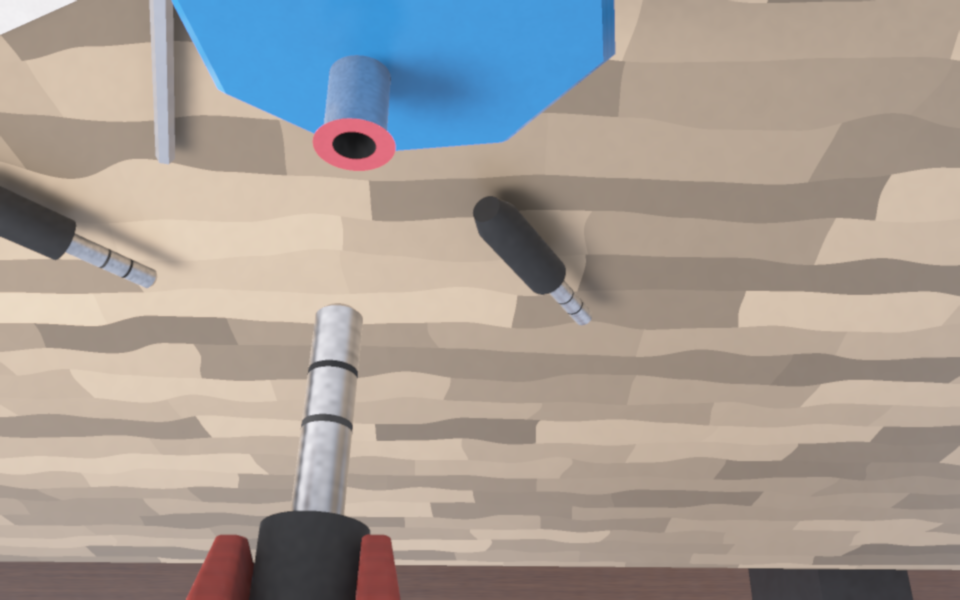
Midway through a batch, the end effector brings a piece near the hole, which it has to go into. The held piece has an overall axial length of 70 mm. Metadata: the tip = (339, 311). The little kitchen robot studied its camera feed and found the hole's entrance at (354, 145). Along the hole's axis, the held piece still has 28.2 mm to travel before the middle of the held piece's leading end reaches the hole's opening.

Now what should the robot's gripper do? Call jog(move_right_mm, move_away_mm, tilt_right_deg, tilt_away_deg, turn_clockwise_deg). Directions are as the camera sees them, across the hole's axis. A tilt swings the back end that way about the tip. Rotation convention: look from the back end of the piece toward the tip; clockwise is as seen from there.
jog(0.0, 0.0, 1, 2, 0)
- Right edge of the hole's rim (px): (376, 147)
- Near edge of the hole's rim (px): (355, 131)
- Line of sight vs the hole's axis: 51.6°
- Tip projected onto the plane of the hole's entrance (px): (354, 145)
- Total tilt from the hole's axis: 2.4°
